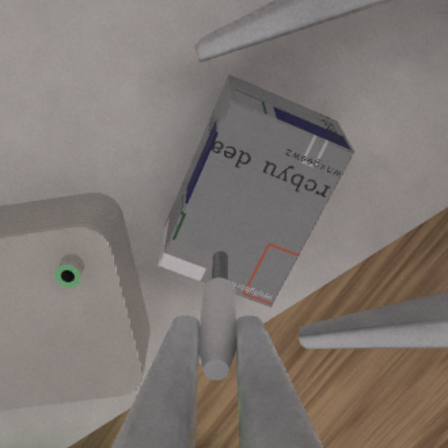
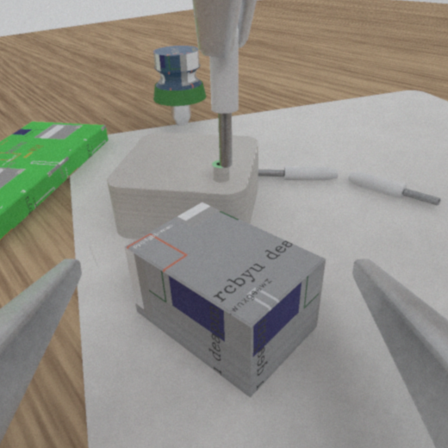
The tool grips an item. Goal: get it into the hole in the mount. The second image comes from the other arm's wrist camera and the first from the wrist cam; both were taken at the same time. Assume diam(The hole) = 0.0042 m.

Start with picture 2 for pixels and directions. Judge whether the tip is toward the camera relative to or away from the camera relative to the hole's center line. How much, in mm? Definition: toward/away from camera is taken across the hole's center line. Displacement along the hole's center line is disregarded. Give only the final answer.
49.2 mm toward
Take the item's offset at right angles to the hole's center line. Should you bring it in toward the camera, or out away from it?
Out away from it
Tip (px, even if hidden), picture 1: (220, 256)
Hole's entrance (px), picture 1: (67, 276)
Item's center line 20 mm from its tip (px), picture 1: (219, 296)
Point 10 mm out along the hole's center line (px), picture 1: (60, 293)
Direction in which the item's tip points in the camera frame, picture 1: [0.02, -0.46, 0.89]
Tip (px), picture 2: (225, 166)
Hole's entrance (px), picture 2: (220, 163)
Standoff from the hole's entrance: 23.0 mm
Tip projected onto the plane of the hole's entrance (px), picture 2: (227, 226)
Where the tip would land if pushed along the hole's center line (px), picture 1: (220, 220)
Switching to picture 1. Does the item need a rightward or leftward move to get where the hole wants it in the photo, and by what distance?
Leftward, 39.9 mm
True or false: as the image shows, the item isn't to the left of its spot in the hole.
True
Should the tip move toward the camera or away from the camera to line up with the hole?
Away
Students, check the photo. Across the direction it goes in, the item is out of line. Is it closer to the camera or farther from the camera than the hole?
Closer
